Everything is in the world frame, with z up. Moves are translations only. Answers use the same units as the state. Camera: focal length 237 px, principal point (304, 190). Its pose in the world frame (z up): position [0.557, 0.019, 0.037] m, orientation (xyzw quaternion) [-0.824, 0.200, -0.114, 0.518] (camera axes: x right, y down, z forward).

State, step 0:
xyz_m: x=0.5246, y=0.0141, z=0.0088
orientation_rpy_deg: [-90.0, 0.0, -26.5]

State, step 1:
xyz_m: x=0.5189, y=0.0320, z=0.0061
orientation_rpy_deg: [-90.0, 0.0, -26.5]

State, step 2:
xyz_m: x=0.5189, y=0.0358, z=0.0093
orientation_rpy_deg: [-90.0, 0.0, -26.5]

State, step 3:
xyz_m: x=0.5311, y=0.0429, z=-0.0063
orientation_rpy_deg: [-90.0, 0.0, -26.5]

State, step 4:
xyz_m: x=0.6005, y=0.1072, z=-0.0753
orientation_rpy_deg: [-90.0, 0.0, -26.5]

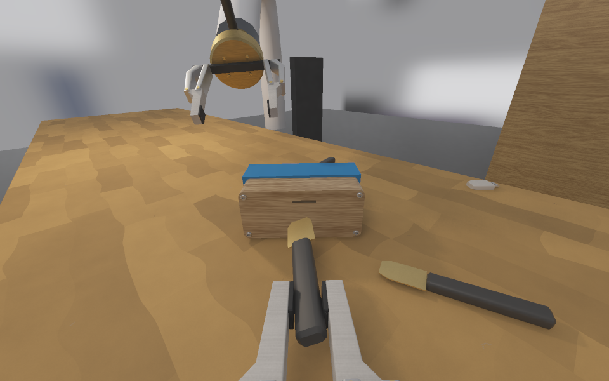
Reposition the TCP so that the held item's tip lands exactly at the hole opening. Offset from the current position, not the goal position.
x=0.0141, y=0.0184, z=0.0067

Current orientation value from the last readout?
[-90.0, 0.0, -26.5]
